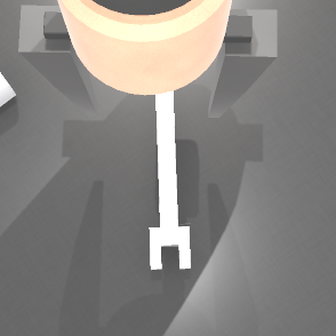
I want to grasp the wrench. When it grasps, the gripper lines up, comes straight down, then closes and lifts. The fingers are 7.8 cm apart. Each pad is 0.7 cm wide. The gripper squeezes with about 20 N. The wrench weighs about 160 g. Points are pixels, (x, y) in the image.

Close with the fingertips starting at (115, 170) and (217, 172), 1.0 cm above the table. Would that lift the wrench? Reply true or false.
false
